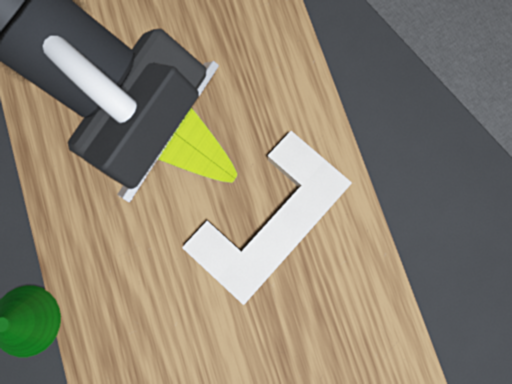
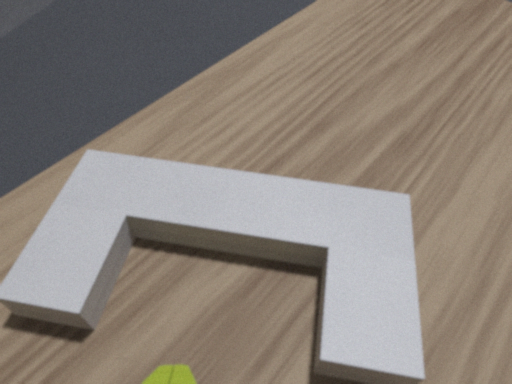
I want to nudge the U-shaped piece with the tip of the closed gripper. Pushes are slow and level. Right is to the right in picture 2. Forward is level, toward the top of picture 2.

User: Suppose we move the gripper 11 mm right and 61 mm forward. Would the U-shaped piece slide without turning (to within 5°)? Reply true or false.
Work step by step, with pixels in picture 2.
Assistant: The push goes from [174, 370] to [225, 198].
In picture 2, it goes mostly up.
The center of mass is at [227, 236].
The push's line passes left of the center of mass.
Pushing up, left of the center of mass, turns it clockwise.
Answer: false

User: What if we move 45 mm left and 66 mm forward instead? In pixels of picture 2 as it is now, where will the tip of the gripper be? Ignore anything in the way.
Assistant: [82, 188]

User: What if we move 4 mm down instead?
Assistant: [176, 373]
